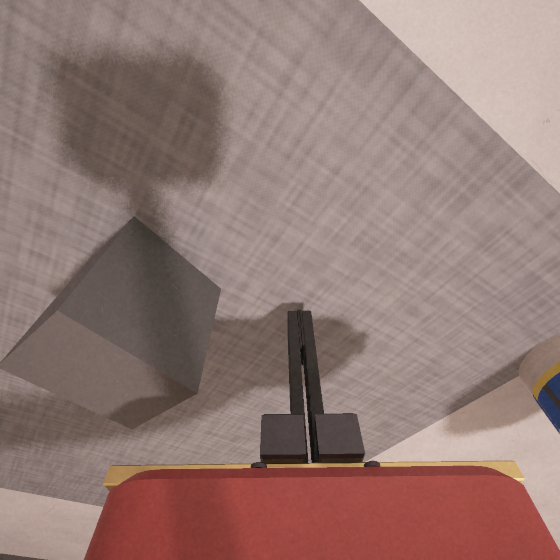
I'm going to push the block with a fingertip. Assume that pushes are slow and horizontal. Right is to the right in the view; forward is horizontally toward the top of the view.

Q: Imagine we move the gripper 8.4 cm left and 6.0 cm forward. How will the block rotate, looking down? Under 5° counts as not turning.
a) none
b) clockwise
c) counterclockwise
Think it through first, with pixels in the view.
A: The push goes from (298, 320) to (105, 219).
In the view, it goes mostly left.
The center of mass is at (133, 319). Projected to the push's height, it's at (149, 287).
The push's line passes above the center of mass.
Pushing left, above the center of mass, turns it counterclockwise.
Answer: c
